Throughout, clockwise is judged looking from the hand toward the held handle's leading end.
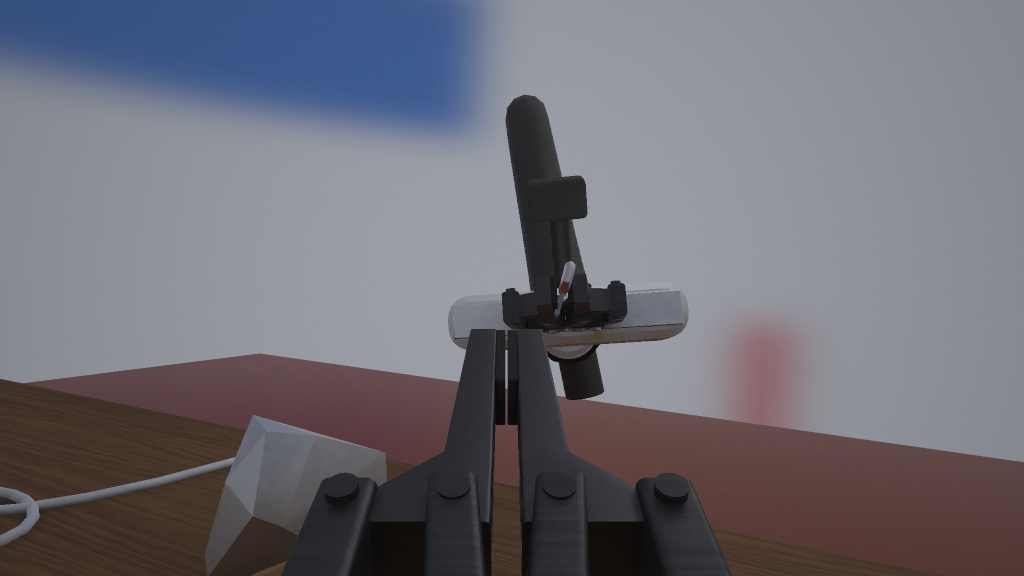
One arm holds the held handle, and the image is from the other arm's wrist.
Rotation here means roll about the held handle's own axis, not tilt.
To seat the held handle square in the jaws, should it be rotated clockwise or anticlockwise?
Clockwise
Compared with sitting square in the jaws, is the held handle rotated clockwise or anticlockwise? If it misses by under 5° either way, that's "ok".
Anticlockwise
